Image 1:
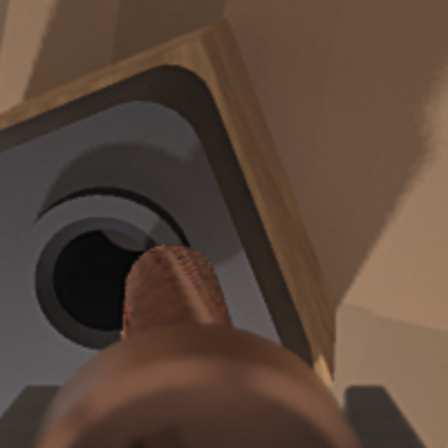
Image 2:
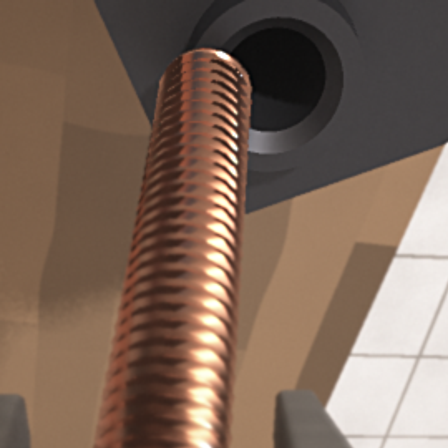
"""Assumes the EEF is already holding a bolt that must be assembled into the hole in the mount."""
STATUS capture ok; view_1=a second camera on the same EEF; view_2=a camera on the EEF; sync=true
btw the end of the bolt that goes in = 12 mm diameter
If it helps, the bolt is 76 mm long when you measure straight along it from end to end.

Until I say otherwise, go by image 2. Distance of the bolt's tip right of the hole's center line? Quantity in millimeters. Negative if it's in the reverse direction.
-8.6

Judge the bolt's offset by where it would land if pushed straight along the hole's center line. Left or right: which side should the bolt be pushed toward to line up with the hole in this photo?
right
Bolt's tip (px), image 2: (205, 91)
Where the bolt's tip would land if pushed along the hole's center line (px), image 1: (172, 287)
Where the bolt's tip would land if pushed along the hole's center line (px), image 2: (205, 88)
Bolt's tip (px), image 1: (172, 288)
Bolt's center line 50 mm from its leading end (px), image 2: (169, 388)
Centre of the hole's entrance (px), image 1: (103, 285)

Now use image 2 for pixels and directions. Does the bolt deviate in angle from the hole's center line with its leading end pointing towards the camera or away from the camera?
Towards

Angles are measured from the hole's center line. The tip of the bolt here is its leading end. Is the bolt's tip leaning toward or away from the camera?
It's leaning toward the camera.

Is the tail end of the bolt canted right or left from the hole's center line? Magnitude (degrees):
Left, 5°

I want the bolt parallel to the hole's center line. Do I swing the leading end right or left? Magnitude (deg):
Left, 5°
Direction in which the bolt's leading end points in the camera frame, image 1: [-0.09, -0.31, 0.95]

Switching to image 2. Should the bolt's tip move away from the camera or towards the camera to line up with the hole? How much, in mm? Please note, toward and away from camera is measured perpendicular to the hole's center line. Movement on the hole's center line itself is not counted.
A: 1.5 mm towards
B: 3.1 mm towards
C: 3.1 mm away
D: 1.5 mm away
D

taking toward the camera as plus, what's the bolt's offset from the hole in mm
+1.5 mm
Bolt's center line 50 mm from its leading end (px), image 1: (186, 411)
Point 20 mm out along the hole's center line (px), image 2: (287, 174)
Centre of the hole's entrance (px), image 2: (274, 89)
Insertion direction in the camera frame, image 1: [0.00, -0.37, 0.93]
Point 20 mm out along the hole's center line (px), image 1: (82, 333)
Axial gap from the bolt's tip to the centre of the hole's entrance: 0.7 mm

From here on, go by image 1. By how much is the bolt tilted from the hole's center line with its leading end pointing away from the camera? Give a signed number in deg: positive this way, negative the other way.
5

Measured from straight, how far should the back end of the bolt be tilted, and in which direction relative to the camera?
5°, away from the camera
